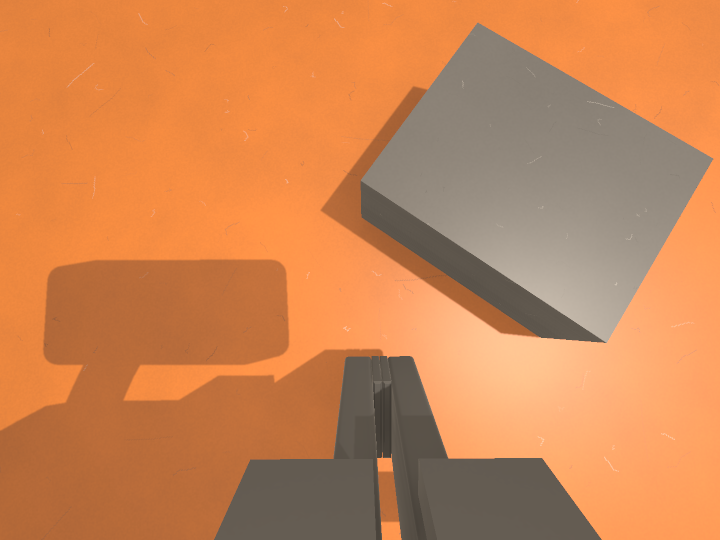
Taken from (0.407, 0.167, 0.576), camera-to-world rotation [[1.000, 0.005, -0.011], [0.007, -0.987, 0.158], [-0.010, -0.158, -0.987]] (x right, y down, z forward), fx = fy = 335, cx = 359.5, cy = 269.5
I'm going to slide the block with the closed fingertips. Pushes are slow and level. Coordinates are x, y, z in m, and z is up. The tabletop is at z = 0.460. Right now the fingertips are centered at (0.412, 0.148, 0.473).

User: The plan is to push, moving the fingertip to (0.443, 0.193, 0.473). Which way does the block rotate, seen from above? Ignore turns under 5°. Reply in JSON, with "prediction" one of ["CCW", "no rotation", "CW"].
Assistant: {"prediction": "no rotation"}
